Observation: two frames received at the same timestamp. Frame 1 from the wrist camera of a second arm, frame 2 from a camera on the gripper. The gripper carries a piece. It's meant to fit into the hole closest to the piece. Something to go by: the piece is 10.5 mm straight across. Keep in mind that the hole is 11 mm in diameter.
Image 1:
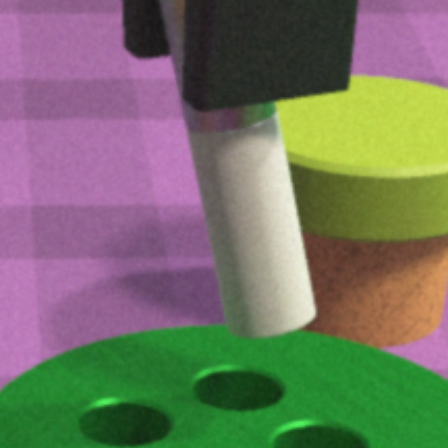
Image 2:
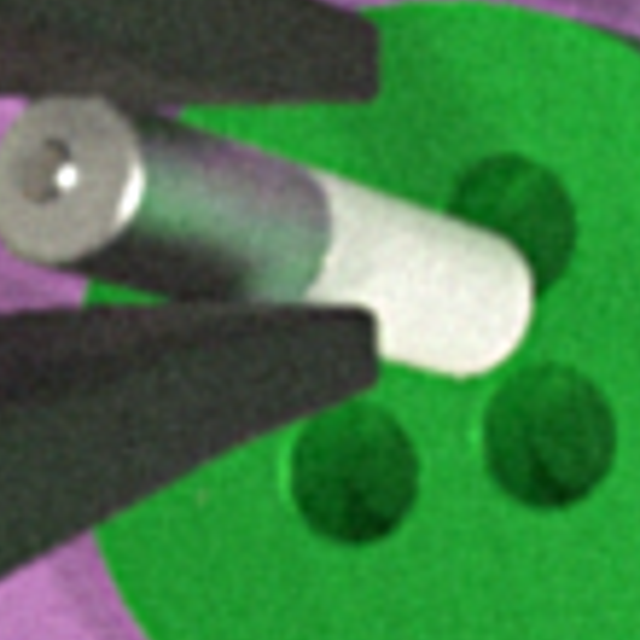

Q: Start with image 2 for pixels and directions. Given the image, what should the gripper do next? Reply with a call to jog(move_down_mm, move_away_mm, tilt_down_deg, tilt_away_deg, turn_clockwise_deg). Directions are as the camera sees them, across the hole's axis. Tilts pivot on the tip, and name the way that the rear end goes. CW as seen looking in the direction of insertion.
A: jog(-5.4, 1.2, 12, -9, 0)

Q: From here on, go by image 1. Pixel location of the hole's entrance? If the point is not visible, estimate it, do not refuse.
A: (237, 387)

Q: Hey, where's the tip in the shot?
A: (271, 323)

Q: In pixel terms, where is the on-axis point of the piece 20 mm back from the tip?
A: (239, 160)

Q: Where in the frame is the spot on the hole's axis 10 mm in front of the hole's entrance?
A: (241, 313)

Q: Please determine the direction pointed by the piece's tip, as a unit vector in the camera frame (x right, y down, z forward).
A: [0.20, 0.90, 0.39]

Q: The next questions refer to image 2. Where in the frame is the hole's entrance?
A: (504, 229)

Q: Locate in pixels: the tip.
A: (469, 303)

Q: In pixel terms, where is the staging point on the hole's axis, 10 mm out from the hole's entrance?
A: (454, 230)

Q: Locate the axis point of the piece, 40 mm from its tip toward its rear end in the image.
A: (105, 189)

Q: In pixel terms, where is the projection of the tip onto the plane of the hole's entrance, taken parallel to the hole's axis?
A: (523, 297)

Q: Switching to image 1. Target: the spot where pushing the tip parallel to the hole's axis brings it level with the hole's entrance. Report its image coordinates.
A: (267, 405)

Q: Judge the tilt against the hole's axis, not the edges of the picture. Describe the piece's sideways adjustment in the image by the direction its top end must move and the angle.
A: Right, 14°
